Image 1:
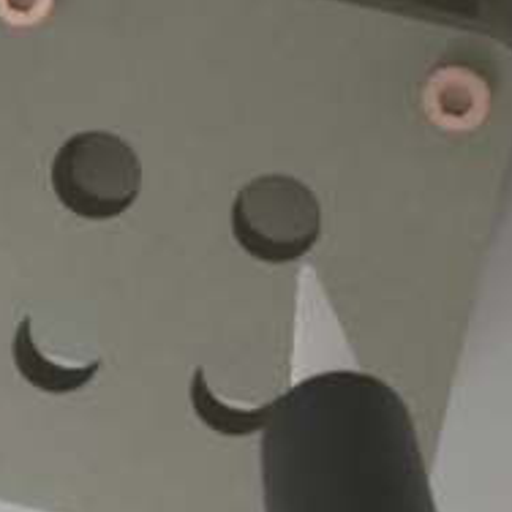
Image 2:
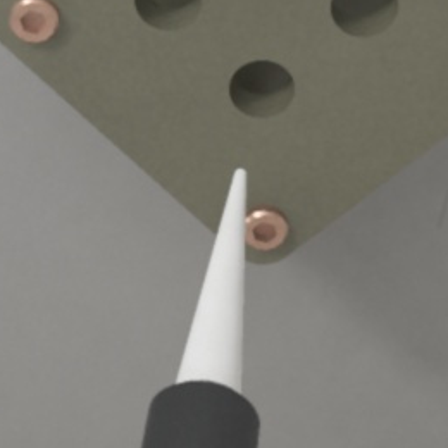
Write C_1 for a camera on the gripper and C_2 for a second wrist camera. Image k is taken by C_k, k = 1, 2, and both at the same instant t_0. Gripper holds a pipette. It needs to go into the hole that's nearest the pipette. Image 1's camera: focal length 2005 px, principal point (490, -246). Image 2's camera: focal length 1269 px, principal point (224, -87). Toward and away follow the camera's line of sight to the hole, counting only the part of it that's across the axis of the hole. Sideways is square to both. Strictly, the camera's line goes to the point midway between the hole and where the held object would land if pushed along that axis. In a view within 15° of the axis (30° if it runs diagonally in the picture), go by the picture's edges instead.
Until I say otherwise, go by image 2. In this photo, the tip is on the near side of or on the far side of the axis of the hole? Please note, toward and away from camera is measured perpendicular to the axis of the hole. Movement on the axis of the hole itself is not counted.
far side

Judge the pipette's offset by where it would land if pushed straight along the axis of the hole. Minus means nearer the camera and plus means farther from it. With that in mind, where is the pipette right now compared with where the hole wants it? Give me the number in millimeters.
+3.2 mm

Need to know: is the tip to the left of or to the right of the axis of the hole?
left

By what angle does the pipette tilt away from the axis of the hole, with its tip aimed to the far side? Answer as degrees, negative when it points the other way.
-8.2

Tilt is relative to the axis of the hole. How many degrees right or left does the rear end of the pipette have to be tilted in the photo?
6.4° right.

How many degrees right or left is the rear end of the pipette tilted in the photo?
6.4° left.
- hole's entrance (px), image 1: (276, 218)
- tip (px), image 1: (307, 272)
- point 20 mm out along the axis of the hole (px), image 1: (240, 302)
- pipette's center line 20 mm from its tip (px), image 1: (324, 372)
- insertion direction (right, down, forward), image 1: [0.03, -0.08, 1.00]
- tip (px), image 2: (240, 173)
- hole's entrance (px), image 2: (261, 89)
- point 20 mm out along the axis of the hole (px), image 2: (266, 187)
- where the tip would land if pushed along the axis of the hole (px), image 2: (240, 113)
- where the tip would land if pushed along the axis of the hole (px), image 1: (324, 222)
